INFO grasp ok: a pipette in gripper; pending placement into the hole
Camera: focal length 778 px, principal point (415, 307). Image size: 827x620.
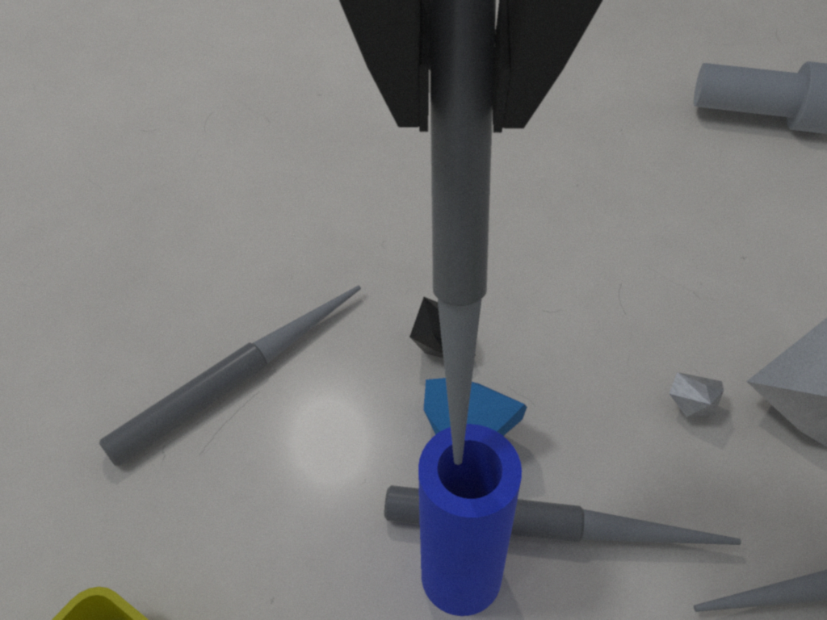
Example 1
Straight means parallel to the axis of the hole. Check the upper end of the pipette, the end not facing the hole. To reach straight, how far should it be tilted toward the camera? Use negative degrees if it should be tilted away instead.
17°

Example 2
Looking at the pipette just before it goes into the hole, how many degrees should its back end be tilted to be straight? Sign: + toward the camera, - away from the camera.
+17°

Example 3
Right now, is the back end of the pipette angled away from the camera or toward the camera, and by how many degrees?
Away from the camera, 17 degrees

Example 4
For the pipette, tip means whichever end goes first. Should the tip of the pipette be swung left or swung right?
It should be swung left.

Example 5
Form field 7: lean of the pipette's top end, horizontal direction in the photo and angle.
Left, 2°

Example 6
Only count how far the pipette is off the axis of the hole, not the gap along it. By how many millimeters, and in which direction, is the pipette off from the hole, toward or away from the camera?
2 mm away from the camera

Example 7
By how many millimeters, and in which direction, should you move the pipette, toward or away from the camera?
2 mm toward the camera

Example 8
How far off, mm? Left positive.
3 mm

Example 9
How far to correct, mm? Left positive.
-3 mm
